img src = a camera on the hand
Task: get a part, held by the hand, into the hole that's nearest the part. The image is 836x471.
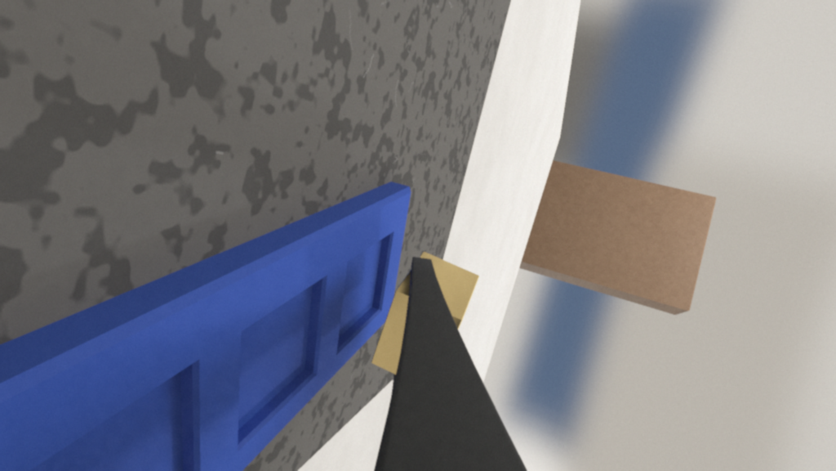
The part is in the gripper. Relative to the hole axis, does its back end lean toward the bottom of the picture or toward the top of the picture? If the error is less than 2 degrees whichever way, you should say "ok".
Down
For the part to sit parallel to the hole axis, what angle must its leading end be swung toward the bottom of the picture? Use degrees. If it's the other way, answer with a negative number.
5
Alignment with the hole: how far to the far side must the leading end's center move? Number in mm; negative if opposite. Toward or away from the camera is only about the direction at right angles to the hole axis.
1
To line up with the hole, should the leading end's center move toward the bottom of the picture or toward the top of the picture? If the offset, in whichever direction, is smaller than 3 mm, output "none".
none
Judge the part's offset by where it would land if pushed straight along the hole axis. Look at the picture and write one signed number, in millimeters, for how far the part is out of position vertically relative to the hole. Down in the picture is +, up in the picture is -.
+1 mm
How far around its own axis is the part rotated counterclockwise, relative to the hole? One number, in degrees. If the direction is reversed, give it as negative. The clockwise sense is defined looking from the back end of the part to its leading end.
3
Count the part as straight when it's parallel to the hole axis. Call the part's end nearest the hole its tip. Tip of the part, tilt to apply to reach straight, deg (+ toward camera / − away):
-10°
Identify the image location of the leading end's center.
[398, 304]
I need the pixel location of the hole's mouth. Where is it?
[366, 289]
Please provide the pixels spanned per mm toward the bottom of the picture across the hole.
2.9
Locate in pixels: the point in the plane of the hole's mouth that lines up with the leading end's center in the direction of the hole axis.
[364, 292]
